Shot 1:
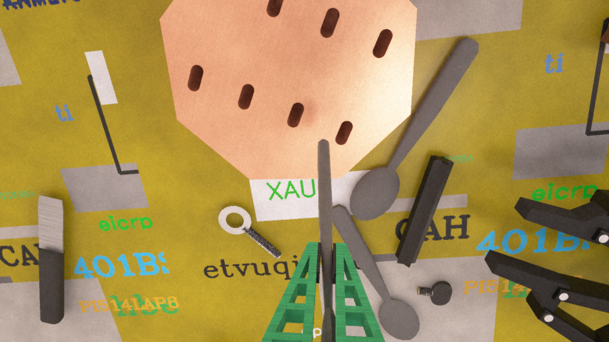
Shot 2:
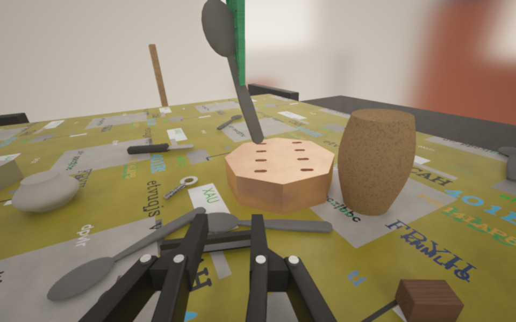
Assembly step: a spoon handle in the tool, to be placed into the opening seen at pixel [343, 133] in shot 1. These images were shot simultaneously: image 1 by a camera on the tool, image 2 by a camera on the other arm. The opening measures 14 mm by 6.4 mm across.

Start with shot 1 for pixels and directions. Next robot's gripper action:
Tilt the spoon handle's rear end 16° toward the viewer, pivoting on its leading end. Twist it 20° clockwise, as seen from its rear end. Move the spoon handle 10 mm to the right and 4 mm away from the viewer. Then push it straight in.
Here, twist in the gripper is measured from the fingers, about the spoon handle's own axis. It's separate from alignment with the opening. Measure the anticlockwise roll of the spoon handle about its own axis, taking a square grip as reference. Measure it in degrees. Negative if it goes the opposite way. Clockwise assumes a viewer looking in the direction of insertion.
0
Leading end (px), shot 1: (323,145)
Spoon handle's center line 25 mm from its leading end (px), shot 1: (324,181)
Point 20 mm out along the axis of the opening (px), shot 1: (344,147)
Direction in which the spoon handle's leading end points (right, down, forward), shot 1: [0.02, -0.65, 0.76]
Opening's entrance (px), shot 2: (260,171)
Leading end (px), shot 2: (259,142)
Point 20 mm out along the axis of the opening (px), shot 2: (259,153)
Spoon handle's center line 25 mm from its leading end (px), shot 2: (252,121)
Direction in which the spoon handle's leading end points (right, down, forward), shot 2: [0.29, 0.80, 0.52]
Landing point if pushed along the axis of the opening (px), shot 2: (260,166)
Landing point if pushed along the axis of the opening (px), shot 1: (324,126)
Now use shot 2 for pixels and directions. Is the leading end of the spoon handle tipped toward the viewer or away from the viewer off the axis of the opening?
Away
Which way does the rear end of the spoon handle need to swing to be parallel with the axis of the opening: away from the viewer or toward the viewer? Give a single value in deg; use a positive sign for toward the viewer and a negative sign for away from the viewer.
-8
